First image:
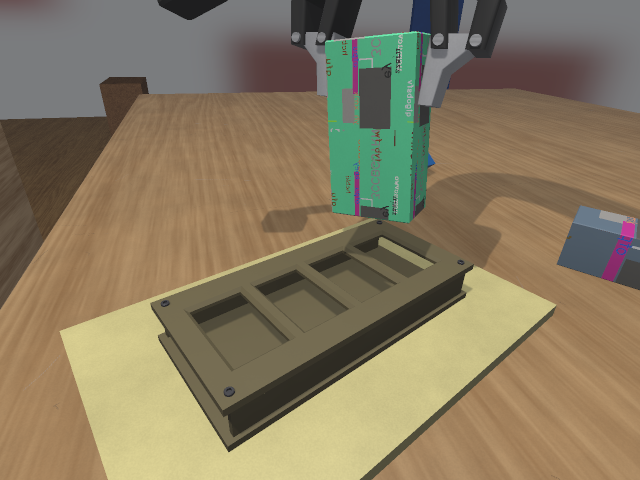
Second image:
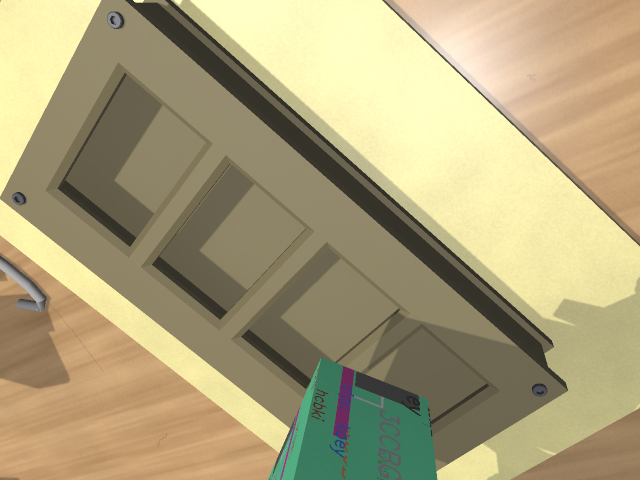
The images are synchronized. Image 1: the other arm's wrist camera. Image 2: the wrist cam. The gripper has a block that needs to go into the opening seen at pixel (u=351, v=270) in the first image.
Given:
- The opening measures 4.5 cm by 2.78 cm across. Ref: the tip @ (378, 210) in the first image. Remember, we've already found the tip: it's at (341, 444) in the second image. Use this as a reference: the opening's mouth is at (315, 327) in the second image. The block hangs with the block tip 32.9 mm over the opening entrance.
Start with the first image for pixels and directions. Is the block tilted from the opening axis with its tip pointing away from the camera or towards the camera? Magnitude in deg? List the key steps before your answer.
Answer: If it were straight, the block would be seen about 66° from end-on
It's seen about 71° from end-on
Its tail end leans 71 - 66 = 5° away from the camera, so its tip points towards the camera
Answer: 5° towards
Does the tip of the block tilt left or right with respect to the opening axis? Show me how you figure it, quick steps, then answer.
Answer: Tip at (378, 210)
50 mm back along its center line: (379, 116)
If it were straight, that would be at (388, 118)
The difference has a component of 9.4 px left
At about 2.02 px/mm, that's 9.4 / 2.02 = 4.7 mm
Its tail end leans asin(4.7 / 50) = 5° that way, so its tip points right
Answer: Right
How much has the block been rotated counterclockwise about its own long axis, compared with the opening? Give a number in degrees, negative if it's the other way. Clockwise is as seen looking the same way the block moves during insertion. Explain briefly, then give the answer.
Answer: Across its tip, its midline runs from (344, 206) to (416, 215)
Matched to the opening, that would run from (351, 202) to (409, 219)
So it's rolled about 20° counterclockwise
Answer: 20
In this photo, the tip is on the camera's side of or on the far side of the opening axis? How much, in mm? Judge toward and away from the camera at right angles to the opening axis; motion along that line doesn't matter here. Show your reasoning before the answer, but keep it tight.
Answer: The first image: tip at (378, 210), opening at (351, 270)
The second image: tip at (341, 444), opening at (315, 327)
Let g be the gap along the axis, d the offset away from the first image's camera, and s the offset to the right in the first image
s ≈ 11.9 mm
In the first image it looks 34.6 mm out along the axis: 0.84 g + 0.55 d - 0.02 s = 34.6
In the second image it looks 16.6 mm across the axis (right is positive): 0.94 d + 0.35 s = 16.6
Solving: g = 32.8 mm, d = 13.2 mm
Answer: 13.2 mm to the far side
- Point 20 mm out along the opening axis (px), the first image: (353, 240)
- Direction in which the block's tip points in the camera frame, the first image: [0.05, 0.92, 0.39]
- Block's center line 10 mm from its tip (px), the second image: (337, 474)
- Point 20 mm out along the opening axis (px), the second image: (299, 369)
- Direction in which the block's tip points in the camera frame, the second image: [0.12, -0.33, 0.94]
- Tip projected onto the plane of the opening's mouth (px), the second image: (359, 363)
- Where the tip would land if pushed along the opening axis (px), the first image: (373, 260)
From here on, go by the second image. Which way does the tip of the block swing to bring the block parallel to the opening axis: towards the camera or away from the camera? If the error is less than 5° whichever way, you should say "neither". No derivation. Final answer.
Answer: Towards
